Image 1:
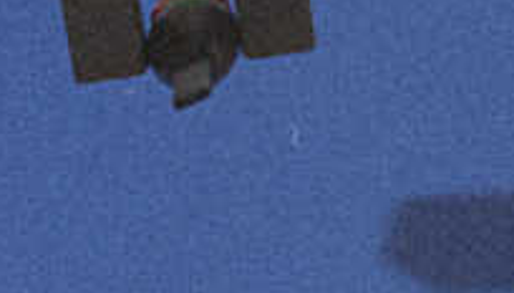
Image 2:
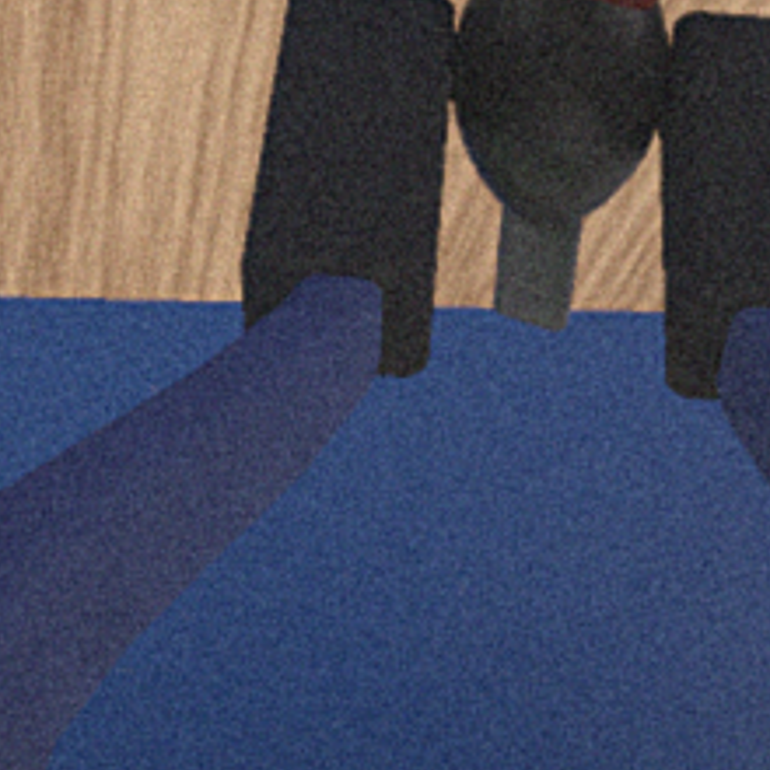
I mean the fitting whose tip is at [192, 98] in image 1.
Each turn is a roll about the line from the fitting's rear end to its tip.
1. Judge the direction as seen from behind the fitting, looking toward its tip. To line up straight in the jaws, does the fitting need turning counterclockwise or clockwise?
Counterclockwise

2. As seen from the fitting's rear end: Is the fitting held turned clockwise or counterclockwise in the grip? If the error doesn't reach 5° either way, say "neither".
Clockwise

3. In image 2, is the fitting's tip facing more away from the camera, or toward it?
Away

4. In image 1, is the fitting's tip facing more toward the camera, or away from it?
Toward

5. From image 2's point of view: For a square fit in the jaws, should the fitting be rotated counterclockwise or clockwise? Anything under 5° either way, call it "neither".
Counterclockwise
